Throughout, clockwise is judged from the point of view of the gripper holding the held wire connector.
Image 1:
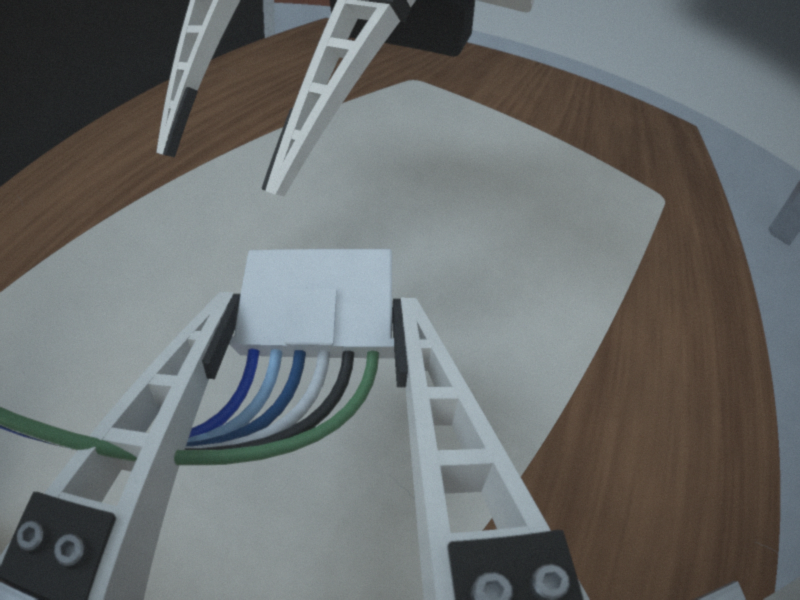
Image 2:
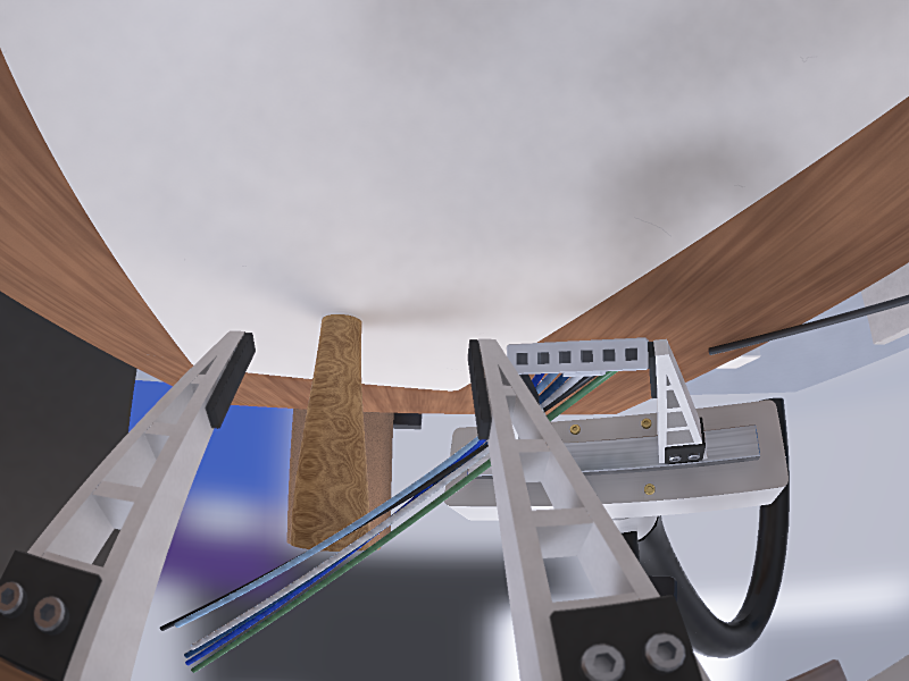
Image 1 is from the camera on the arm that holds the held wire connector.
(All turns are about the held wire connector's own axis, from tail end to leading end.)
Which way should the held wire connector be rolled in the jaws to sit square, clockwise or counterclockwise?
clockwise
